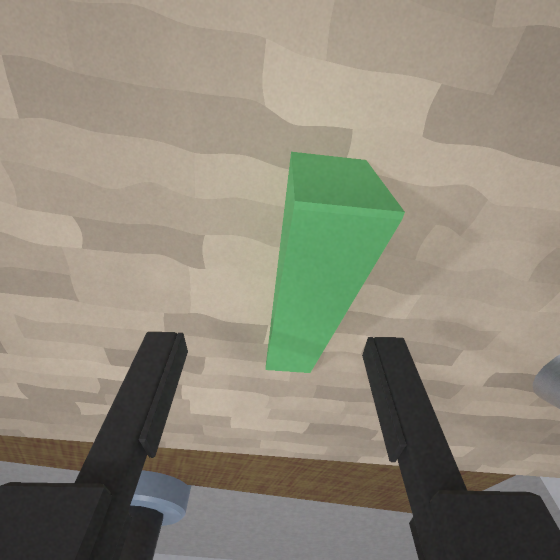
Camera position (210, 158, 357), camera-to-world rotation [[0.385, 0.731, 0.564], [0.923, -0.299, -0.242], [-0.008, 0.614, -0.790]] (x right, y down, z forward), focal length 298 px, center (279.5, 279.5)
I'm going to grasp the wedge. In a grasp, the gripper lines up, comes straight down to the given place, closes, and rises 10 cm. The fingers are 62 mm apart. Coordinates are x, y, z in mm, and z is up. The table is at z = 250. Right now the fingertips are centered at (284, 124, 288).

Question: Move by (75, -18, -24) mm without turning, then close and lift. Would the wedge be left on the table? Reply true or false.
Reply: true

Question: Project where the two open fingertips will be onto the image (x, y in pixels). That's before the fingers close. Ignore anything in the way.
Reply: (244, 398) and (353, 400)

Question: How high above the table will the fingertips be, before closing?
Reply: 15 mm
